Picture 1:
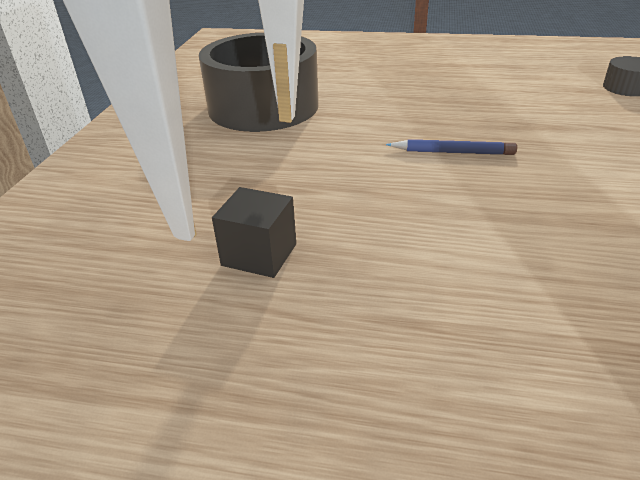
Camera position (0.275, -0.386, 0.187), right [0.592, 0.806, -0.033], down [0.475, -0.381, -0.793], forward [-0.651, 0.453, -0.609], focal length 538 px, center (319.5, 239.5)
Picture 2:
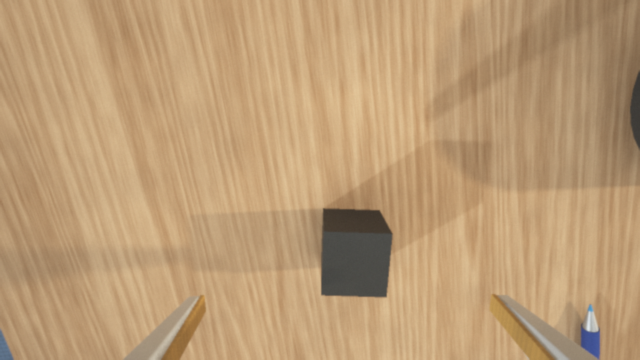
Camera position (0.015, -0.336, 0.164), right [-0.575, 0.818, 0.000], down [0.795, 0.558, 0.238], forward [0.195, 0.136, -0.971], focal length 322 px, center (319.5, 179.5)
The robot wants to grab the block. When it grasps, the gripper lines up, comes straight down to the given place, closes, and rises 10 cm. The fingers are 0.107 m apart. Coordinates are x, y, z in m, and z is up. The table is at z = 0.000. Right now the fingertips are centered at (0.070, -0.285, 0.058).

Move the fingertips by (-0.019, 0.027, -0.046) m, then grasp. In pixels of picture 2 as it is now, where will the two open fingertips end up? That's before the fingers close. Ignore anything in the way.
(300, 247) and (507, 246)

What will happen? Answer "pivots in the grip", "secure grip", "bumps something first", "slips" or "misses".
secure grip

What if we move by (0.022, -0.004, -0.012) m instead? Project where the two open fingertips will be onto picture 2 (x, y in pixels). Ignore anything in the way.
(180, 317) and (433, 316)

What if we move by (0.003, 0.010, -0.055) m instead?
(254, 254) and (449, 254)

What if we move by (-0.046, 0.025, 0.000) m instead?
(330, 245) and (628, 244)
